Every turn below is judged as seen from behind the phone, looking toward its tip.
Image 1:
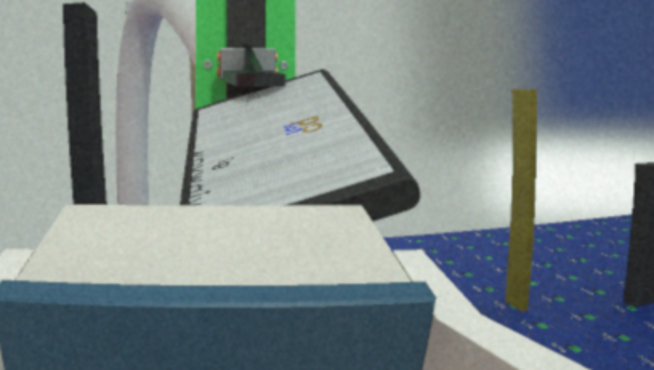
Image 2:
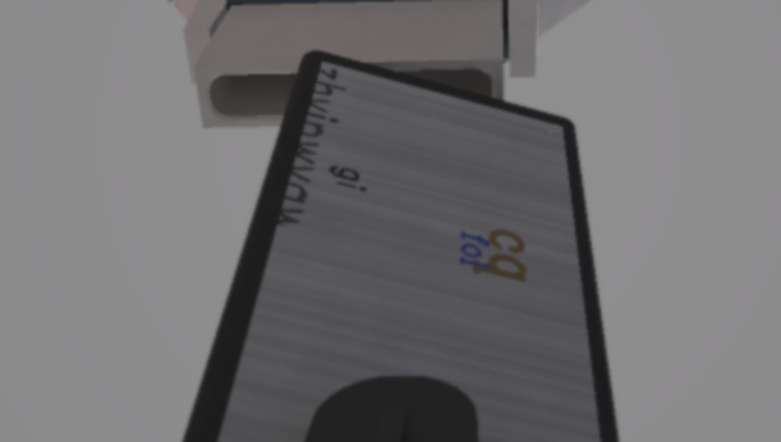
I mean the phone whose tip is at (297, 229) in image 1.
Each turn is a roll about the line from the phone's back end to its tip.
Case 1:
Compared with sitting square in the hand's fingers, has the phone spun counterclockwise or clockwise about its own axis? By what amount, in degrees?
clockwise, 19°

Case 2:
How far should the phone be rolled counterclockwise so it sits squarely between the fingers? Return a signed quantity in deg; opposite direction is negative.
+19
